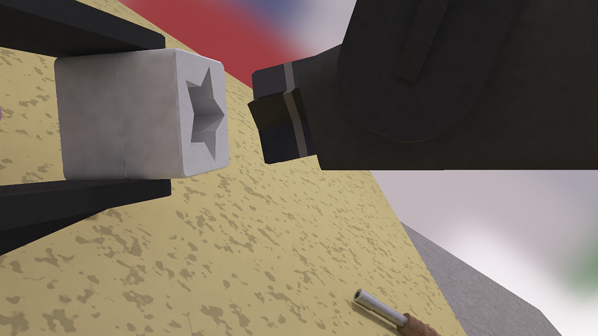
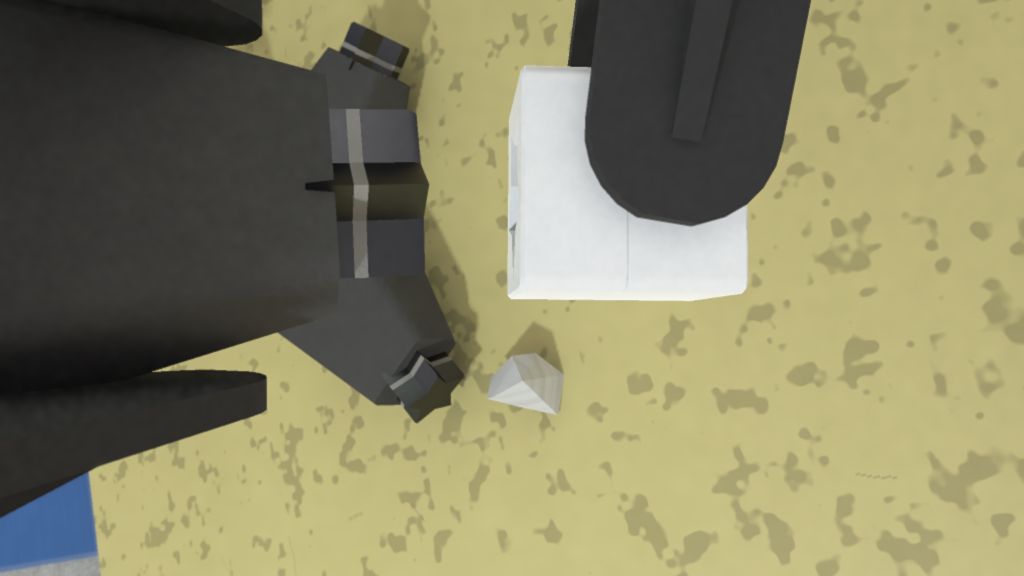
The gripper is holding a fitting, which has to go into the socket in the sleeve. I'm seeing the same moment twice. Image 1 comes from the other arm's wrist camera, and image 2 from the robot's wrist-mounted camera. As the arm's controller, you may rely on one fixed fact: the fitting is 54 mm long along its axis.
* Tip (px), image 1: x=262, y=123
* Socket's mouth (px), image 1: x=206, y=114
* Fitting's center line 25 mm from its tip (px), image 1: x=391, y=92
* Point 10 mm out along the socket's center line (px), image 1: x=254, y=111
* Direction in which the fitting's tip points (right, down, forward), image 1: [-0.97, 0.21, 0.15]
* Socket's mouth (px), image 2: x=513, y=193
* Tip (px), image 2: x=417, y=195
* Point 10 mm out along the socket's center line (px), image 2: x=428, y=191
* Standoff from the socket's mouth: 11.4 mm
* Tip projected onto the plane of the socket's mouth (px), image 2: x=512, y=196
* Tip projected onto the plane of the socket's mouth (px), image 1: x=206, y=125

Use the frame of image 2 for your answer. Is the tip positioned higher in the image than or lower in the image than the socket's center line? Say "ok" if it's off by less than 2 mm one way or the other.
ok

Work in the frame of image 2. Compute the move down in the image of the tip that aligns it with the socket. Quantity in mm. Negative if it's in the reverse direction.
-0.4

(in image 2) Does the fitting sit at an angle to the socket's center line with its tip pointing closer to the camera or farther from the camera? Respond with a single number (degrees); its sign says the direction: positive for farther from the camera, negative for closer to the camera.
11

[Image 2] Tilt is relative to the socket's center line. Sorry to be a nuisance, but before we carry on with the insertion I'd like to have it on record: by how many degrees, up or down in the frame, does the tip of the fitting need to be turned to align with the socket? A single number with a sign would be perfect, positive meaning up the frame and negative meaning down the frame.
-2°

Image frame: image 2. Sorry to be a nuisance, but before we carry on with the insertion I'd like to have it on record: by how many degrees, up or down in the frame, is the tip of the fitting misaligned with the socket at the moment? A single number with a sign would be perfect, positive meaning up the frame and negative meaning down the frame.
+2°

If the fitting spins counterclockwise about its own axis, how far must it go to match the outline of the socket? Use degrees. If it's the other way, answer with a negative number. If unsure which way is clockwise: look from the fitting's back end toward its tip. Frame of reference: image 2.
-16

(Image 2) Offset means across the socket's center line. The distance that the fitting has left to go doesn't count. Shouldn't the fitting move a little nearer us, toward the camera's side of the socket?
Yes

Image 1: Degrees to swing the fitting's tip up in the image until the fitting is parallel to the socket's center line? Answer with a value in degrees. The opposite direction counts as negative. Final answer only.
10
